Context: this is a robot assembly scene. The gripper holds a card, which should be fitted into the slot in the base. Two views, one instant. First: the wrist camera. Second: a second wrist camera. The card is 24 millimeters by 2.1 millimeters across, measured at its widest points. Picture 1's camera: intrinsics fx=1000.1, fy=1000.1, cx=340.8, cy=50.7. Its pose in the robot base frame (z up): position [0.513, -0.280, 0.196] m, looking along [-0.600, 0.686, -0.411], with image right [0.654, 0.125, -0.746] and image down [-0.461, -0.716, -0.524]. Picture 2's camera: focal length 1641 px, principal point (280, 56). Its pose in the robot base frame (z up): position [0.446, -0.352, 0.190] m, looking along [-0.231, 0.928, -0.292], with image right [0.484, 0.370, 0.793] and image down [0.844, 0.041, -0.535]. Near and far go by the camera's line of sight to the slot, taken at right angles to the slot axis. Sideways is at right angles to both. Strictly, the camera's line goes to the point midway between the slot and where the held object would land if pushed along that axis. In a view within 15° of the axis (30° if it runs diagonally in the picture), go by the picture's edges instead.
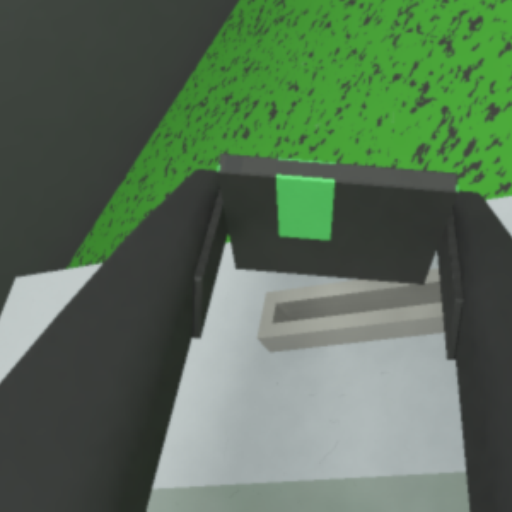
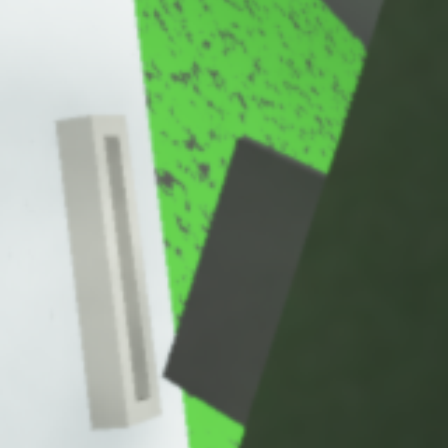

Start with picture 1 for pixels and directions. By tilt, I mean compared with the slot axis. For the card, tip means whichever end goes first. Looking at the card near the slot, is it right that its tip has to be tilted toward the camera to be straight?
Yes
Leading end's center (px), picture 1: (330, 269)
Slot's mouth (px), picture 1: (356, 302)
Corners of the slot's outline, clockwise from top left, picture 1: (275, 303), (445, 280), (444, 302), (272, 323)
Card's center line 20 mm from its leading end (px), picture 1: (334, 214)
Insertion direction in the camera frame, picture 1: [0.43, 0.66, 0.62]
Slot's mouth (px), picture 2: (127, 266)
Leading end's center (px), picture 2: (204, 257)
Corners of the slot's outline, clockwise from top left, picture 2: (103, 135), (118, 135), (150, 397), (135, 402)
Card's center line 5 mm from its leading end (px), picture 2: (244, 278)
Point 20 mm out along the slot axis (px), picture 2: (323, 242)
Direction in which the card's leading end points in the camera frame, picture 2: [-0.75, -0.33, 0.57]
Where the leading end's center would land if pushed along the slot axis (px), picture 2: (128, 266)
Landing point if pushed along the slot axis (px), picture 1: (356, 301)

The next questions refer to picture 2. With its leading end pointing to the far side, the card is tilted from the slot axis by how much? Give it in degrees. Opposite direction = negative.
15.1

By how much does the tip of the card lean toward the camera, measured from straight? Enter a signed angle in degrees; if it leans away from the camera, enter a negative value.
-15.1°
